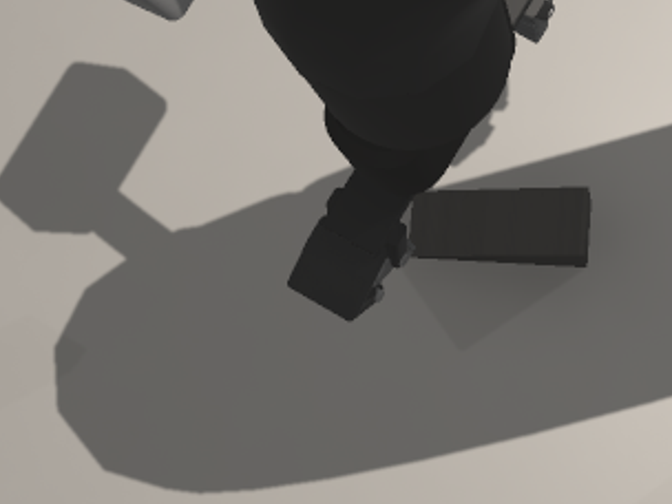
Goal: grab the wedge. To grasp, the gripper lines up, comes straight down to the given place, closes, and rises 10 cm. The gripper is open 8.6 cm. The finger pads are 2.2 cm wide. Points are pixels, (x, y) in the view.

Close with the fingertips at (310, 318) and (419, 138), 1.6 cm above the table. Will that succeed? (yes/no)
no
